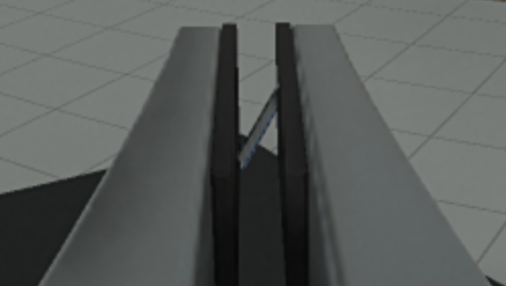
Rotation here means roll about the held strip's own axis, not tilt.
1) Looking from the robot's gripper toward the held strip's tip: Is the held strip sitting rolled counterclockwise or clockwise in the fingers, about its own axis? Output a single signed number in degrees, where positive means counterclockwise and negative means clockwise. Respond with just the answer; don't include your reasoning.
-30

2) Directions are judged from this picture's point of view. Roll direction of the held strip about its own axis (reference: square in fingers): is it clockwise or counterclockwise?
clockwise
